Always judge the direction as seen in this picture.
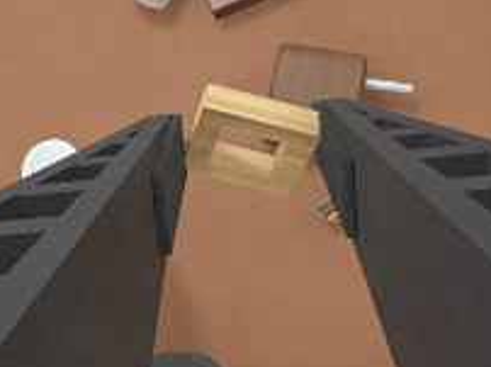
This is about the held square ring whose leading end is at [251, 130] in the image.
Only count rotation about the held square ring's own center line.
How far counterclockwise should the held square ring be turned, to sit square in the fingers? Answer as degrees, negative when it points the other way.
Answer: 18
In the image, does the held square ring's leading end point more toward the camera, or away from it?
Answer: Away
